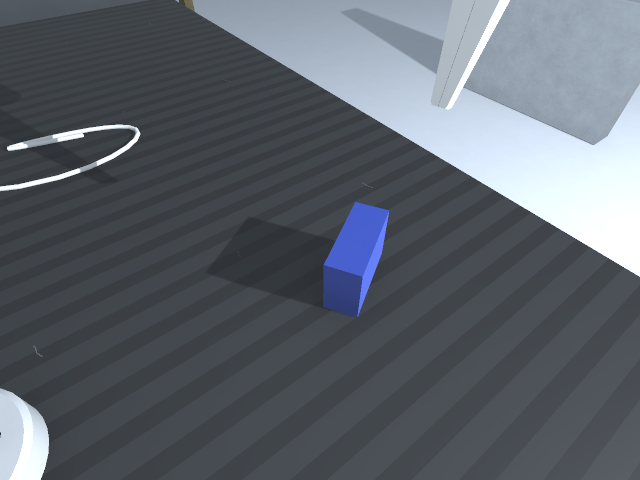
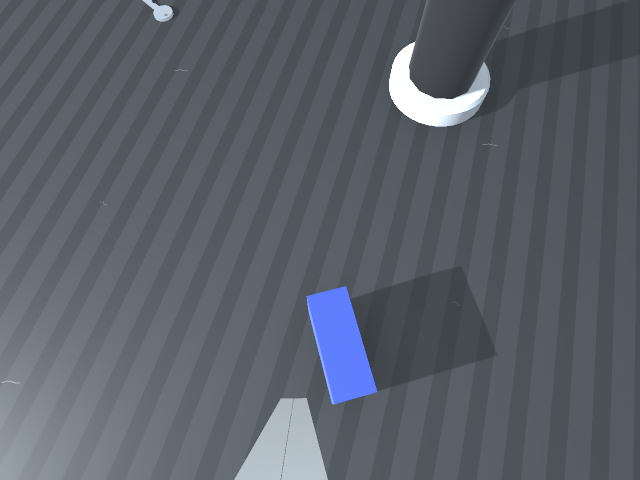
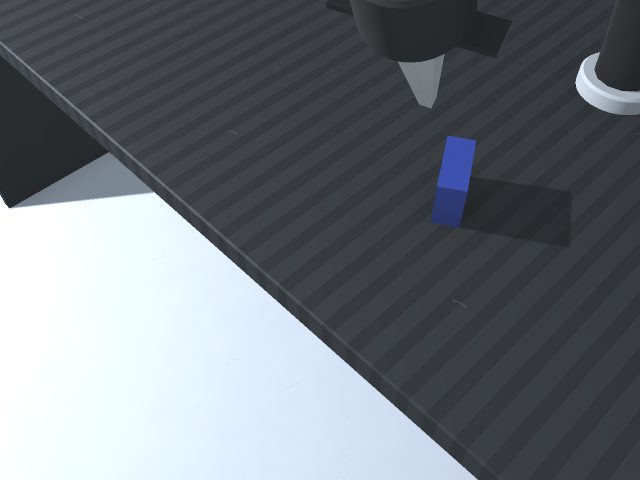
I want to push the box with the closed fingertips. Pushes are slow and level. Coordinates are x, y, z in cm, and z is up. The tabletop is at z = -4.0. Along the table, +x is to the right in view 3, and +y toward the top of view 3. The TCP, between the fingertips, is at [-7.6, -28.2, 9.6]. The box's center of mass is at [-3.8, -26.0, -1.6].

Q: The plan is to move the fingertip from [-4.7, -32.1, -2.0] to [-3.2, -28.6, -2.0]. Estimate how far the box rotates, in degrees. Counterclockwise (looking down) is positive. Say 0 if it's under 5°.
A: 7
